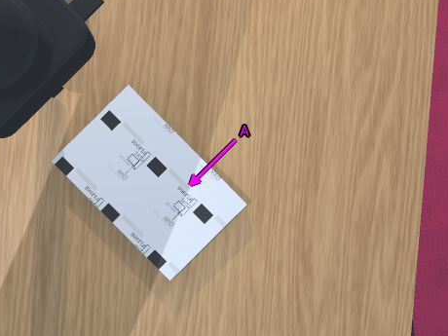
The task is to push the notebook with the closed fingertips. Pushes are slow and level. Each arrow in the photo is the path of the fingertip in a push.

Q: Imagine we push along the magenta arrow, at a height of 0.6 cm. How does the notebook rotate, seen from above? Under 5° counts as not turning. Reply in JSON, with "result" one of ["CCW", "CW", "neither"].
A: {"result": "CW"}
